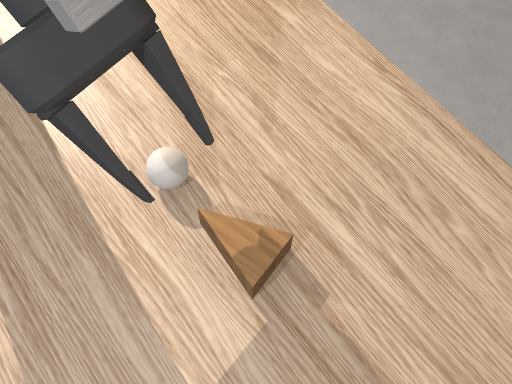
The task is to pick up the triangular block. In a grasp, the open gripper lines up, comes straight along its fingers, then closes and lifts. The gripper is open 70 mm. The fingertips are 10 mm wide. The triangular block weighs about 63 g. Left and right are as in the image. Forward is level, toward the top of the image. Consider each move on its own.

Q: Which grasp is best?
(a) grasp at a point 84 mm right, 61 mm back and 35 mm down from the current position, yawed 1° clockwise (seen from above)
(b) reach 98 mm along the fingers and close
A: (b)
